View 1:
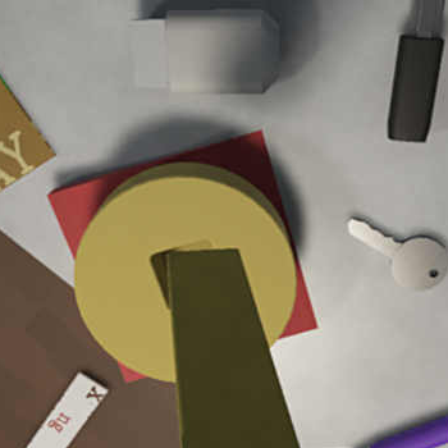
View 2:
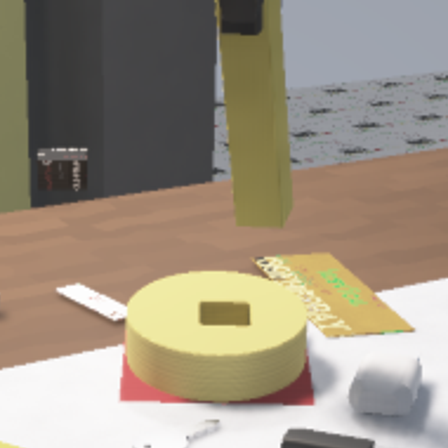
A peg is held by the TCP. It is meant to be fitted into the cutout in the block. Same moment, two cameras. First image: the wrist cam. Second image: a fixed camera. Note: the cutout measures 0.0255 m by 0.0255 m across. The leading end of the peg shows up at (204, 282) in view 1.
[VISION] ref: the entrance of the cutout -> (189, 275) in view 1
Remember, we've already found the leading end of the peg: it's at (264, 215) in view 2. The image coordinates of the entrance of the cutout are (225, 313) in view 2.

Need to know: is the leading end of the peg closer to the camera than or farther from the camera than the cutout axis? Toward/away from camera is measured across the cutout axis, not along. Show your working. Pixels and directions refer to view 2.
View 2: leading end at (264, 215), cutout at (225, 313)
View 1: leading end at (204, 282), cutout at (189, 275)
Let g be the gap along the axis, d the offset away from view 2's camera, and s the offset to the right in view 2
s ≈ 16.7 mm
In view 2 it looks 45.6 mm out along the axis: 0.89 g + 0.46 d - 0.01 s = 45.6
In view 1 it looks 5.0 mm across the axis (right is positive): -0.92 d - 0.39 s = 5.0
Solving: g = 57.9 mm, d = -12.5 mm
=> Closer

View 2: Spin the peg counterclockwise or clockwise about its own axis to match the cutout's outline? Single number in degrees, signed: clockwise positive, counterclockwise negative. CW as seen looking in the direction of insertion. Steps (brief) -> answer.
Across its leading end, its midline runs from (241, 214) to (288, 216)
Matched to the cutout, that would run from (240, 217) to (289, 213)
So it's rolled about 16° clockwise
=> -16

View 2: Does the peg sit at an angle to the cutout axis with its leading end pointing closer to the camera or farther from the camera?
Farther

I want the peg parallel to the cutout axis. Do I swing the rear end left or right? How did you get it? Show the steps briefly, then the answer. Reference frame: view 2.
Leading end at (264, 215)
50 mm back along its center line: (256, 114)
If it were straight, that would be at (270, 110)
The difference has a component of 13.2 px left
At about 2.27 px/mm, that's 13.2 / 2.27 = 5.8 mm
Its rear end leans asin(5.8 / 50) = 7° that way, so its leading end points right
=> Right
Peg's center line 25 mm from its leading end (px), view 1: (211, 321)
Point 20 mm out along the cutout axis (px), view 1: (186, 294)
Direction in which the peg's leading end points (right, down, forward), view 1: [-0.15, -0.47, 0.87]
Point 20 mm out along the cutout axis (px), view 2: (226, 276)
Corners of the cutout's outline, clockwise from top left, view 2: (199, 300), (250, 301), (252, 325), (199, 324)
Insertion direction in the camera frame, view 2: [0.01, 0.85, 0.53]
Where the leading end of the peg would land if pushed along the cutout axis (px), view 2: (259, 326)
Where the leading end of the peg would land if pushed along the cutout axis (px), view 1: (208, 229)

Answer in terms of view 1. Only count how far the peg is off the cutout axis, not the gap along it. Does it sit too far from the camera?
No.

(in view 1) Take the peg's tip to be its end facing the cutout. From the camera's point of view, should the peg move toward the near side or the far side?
Toward the far side.
